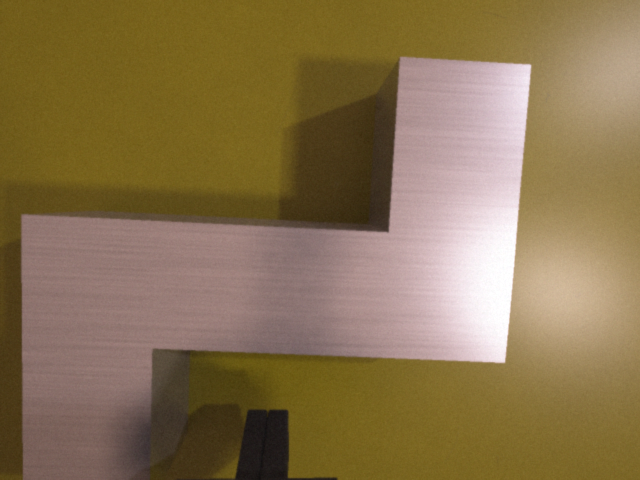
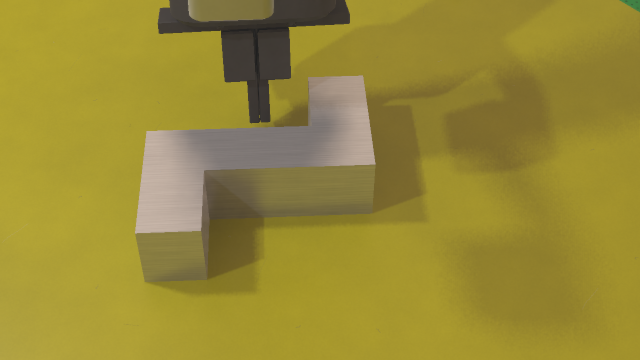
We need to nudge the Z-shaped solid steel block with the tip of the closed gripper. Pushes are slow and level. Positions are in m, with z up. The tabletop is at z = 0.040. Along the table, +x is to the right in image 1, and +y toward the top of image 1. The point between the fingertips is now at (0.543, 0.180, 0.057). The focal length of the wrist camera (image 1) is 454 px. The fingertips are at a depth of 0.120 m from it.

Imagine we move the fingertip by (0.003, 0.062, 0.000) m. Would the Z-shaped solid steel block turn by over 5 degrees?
No

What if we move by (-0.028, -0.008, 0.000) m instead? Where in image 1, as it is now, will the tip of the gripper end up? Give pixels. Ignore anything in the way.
(162, 462)

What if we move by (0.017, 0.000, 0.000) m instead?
(332, 432)
